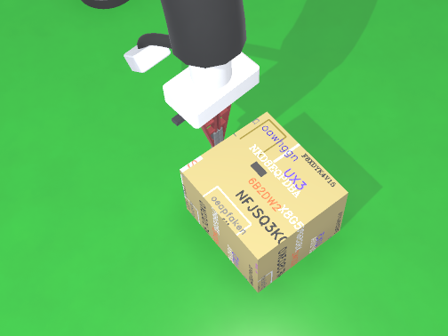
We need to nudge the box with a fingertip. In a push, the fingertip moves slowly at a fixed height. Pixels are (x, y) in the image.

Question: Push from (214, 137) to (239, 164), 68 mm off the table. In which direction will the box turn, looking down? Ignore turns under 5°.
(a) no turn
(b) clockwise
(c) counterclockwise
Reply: a
